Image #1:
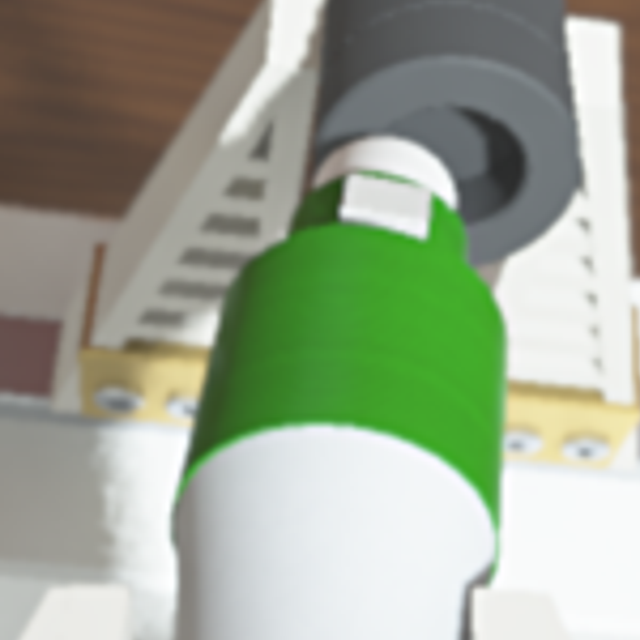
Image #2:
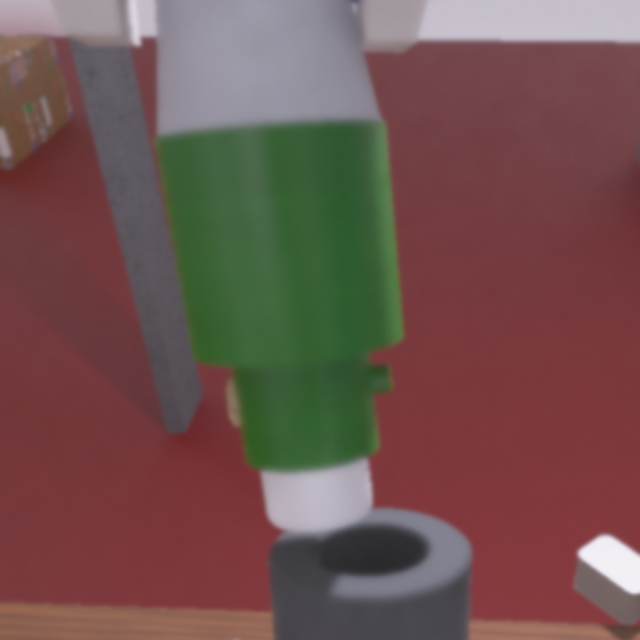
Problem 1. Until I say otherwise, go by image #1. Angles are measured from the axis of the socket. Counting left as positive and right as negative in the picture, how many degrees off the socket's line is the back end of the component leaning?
4°
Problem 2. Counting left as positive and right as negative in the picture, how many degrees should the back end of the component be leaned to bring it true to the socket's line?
-4°
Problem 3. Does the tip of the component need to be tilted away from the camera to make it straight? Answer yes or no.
no
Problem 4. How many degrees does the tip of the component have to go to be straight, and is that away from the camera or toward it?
3°, toward the camera
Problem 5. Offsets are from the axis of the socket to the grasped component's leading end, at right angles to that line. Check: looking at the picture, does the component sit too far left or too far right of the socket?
Too far left
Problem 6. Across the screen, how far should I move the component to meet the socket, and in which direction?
4.9 mm to the right
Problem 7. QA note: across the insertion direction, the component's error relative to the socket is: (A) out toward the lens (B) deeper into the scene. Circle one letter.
A
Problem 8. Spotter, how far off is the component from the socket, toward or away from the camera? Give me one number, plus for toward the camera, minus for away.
+1.1 mm
